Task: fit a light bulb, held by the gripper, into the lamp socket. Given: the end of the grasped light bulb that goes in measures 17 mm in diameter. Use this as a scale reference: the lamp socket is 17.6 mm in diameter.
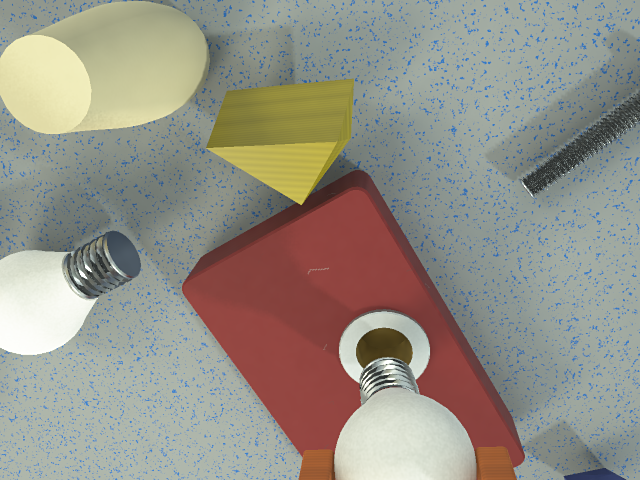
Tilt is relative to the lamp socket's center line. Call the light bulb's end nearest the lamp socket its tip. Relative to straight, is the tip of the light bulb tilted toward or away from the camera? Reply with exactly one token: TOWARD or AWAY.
AWAY

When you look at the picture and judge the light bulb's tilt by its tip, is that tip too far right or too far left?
The tip is too far left.

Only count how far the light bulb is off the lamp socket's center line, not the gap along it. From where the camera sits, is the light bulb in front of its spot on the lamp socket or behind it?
behind

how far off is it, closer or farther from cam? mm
farther, 4.0 mm

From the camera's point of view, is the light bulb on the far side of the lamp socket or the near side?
The far side
